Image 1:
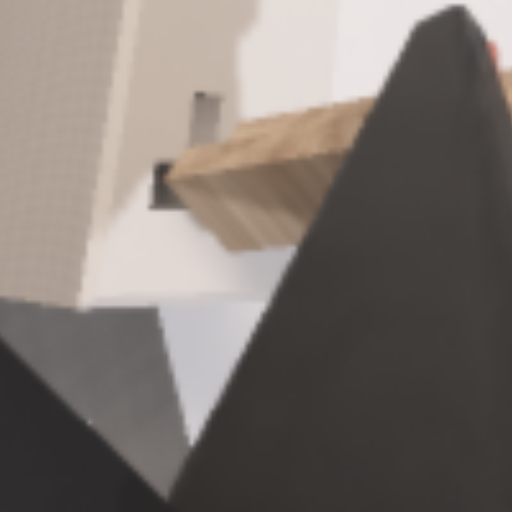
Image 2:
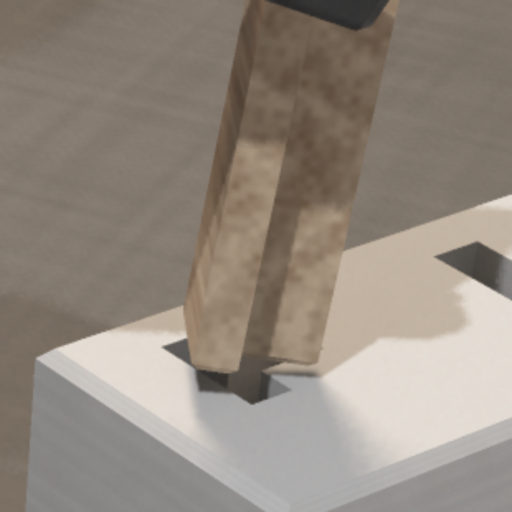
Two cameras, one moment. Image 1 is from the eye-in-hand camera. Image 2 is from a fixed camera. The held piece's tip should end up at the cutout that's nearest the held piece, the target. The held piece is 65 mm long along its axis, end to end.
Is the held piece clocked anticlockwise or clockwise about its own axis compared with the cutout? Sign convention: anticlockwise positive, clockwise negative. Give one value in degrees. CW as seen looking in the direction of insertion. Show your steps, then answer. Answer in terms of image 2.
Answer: Across its tip, its midline runs from (193, 344) to (306, 361)
Matched to the cutout, that would run from (207, 361) to (291, 344)
So it's rolled about 38° clockwise
Answer: -38
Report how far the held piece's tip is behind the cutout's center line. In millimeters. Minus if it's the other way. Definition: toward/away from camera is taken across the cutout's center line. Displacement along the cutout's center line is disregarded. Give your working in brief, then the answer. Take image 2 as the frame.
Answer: Image 2: tip at (250, 353), cutout at (257, 357)
Image 1: tip at (219, 174), cutout at (201, 151)
Let g be the gap along the axis, d the offset away from image 2's camera, and s the offset to the right in image 2
s ≈ -0.8 mm
In image 2 it looks 0.3 mm out along the axis: 0.88 g + 0.48 d = 0.3
In image 1 it looks 2.4 mm out along the axis: 0.66 g - 0.51 d + 0.55 s = 2.4
Solving: g = 2.0 mm, d = -3.0 mm
Answer: -3.0
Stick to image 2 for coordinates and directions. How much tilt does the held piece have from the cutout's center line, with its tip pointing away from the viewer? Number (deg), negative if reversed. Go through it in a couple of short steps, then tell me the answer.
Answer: If it were straight, the held piece would be seen about 61° from end-on
It's seen about 67° from end-on
Its tail end leans 67 - 61 = 6° away from the viewer, so its tip points toward the viewer
Answer: -6
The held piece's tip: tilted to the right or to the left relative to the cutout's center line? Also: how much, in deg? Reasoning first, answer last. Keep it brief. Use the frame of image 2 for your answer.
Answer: Tip at (250, 353)
30 mm back along its center line: (309, 77)
If it were straight, that would be at (278, 83)
The difference has a component of 30.0 px to the right
At about 10.25 px/mm, that's 30.0 / 10.25 = 2.9 mm
Its tail end leans asin(2.9 / 30) = 6° that way, so its tip points to the left
Answer: 6 degrees left
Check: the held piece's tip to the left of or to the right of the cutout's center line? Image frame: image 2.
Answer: Left
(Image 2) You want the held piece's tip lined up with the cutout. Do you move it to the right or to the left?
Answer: Right
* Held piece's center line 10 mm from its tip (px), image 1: (276, 164)
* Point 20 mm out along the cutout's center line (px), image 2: (275, 182)
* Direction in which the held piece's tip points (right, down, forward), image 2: [-0.17, 0.88, 0.44]
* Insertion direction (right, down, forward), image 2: [-0.06, 0.85, 0.52]
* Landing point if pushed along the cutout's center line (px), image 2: (248, 370)
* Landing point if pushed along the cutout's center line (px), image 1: (208, 173)
